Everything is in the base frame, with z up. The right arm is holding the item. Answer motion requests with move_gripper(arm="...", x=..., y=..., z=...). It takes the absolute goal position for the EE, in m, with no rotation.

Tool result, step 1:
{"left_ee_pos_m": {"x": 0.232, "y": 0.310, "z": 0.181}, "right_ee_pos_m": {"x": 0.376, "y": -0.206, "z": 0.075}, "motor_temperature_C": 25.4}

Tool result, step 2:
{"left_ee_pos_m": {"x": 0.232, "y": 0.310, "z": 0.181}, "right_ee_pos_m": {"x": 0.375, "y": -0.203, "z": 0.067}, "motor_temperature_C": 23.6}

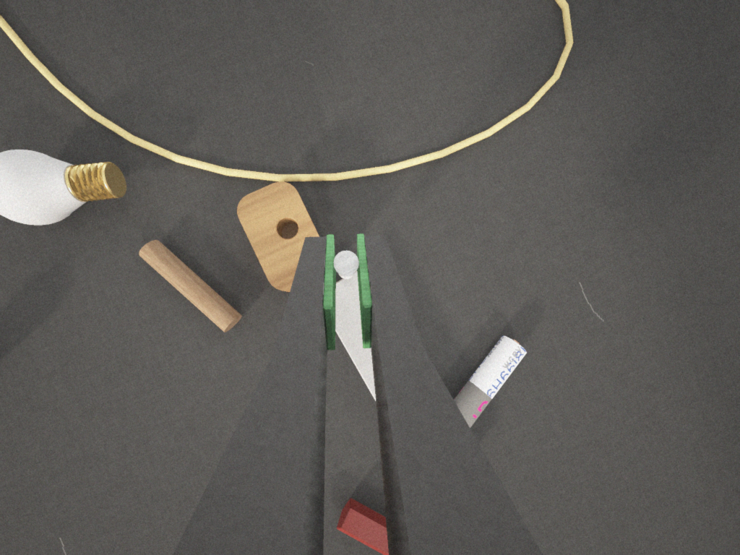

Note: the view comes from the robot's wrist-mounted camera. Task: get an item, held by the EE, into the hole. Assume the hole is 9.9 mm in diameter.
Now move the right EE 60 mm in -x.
move_gripper(arm="right", x=0.315, y=-0.203, z=0.067)
